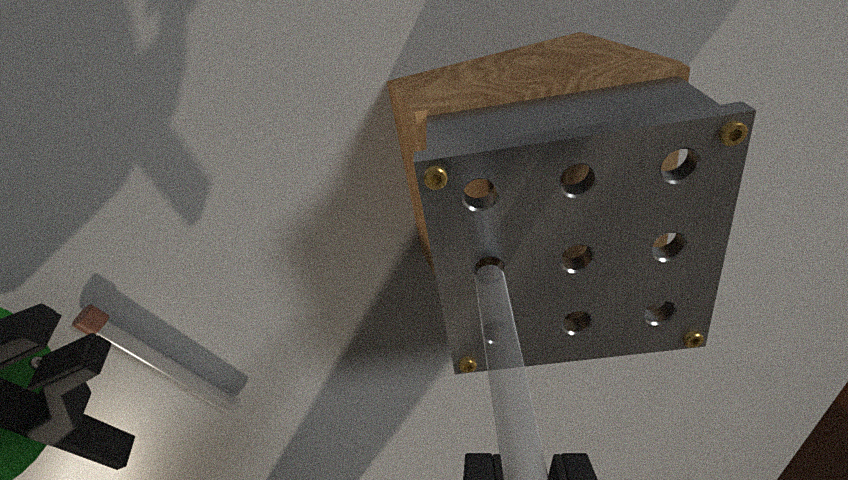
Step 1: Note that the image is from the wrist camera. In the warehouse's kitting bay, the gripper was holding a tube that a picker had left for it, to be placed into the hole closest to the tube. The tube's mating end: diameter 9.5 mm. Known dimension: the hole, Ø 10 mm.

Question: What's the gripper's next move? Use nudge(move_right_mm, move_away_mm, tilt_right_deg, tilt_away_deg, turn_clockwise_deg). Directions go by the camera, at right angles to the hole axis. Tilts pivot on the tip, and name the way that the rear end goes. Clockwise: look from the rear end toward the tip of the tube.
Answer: nudge(0.2, 0.1, 0, 0, 0)
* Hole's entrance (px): (489, 270)
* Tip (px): (489, 275)
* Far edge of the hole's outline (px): (491, 282)
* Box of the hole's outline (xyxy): [473, 258, 504, 282]
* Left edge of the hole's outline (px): (473, 273)
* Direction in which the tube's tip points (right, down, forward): [0.00, -0.56, 0.83]
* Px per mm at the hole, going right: 3.1
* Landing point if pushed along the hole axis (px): (488, 270)
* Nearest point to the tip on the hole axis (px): (489, 275)
